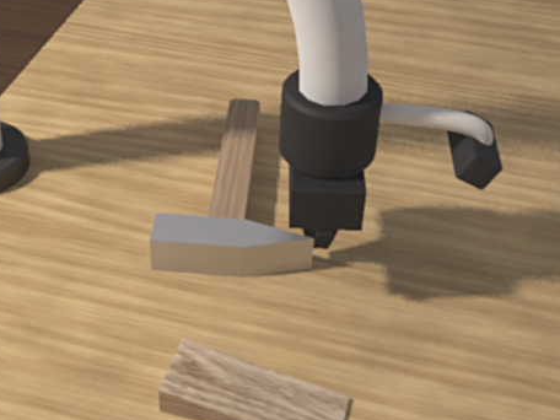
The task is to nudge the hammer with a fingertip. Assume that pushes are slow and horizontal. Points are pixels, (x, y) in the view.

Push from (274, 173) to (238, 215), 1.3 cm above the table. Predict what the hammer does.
It slides, and turns counterclockwise by about 15° (seen from above).
